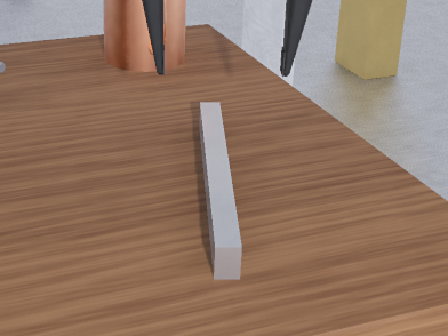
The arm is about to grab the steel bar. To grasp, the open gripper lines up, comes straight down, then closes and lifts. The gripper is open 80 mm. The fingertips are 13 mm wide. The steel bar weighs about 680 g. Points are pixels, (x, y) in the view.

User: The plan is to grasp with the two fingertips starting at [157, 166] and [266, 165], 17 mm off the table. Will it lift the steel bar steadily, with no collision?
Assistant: Yes
